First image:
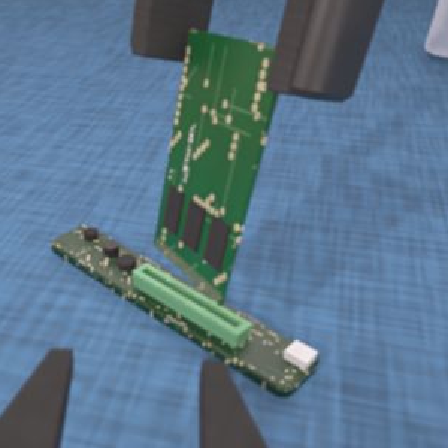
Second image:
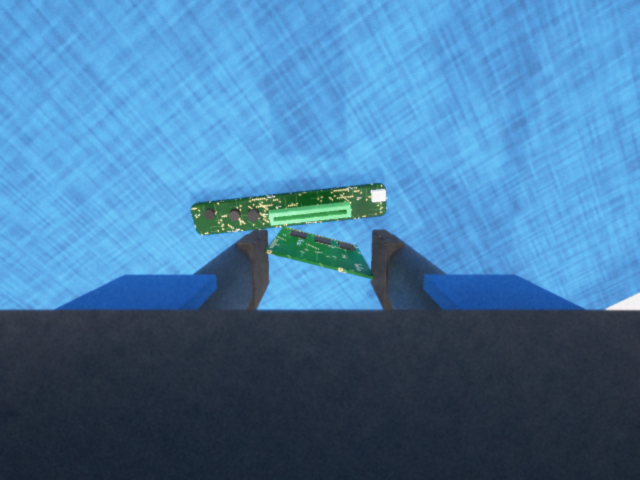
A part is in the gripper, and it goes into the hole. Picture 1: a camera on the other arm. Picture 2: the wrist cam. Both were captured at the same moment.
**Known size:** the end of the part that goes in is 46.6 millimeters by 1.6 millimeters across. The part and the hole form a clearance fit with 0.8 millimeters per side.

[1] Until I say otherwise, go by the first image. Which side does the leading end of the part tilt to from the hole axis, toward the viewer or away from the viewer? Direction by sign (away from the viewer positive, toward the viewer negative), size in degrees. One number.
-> -13
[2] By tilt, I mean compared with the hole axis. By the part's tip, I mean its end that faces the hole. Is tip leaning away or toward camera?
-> toward
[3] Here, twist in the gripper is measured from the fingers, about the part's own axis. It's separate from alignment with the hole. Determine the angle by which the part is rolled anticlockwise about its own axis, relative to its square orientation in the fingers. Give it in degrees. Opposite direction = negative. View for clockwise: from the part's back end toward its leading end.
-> -14
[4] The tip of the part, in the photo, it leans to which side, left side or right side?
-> left
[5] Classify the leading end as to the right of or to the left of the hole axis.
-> left
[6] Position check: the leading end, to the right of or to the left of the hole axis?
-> left
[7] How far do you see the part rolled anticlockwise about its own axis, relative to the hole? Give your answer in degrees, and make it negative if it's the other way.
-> -20
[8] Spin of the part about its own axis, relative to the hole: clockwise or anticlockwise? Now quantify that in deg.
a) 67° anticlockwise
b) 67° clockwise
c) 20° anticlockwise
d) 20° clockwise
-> d
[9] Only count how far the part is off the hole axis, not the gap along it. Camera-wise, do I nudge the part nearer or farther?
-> farther
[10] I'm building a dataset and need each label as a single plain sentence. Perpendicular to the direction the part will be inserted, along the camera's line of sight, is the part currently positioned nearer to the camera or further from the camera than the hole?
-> It is positioned nearer to the camera.
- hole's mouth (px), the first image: (188, 295)
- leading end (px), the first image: (184, 272)
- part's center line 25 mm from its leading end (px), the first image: (199, 201)
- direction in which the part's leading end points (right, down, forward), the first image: [-0.17, 0.84, 0.52]
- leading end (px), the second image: (319, 236)
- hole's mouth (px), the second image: (310, 215)
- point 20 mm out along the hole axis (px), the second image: (311, 228)
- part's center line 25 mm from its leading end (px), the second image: (319, 244)
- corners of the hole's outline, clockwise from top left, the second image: (273, 217), (346, 209), (347, 213), (273, 221)
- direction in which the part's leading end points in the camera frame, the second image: [0.00, -0.18, 0.98]
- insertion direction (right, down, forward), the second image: [-0.05, -0.44, 0.90]
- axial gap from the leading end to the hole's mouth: 17.3 mm
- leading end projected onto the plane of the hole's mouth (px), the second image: (318, 225)
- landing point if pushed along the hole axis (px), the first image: (184, 310)
